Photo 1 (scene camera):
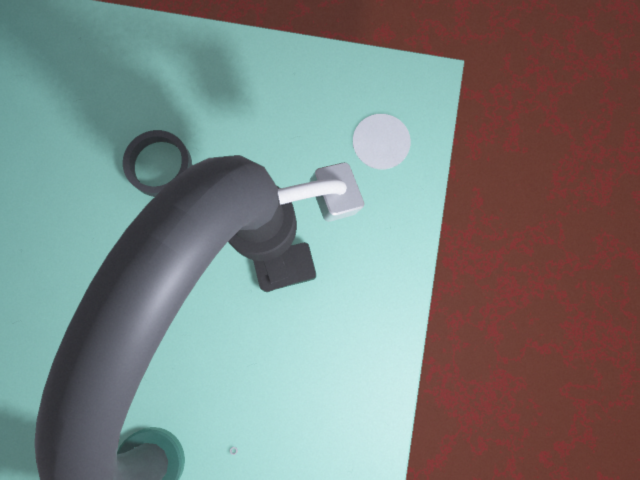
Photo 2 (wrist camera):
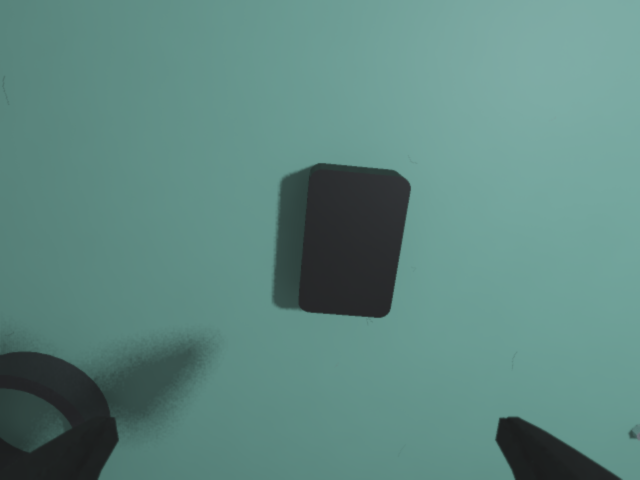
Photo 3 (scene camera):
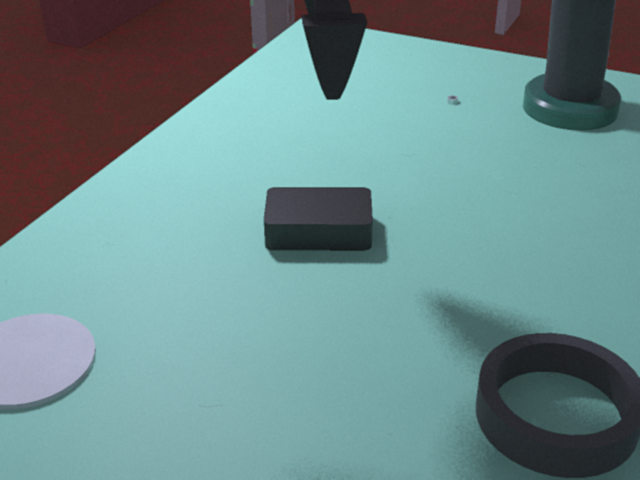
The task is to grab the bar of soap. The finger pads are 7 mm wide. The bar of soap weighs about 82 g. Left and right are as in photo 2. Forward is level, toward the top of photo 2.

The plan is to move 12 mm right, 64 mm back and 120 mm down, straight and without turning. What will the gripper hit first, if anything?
Nothing

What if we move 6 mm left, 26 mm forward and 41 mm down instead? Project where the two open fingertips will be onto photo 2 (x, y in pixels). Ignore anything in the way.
(144, 270) and (438, 273)

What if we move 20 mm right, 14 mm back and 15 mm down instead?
(213, 426) and (533, 426)
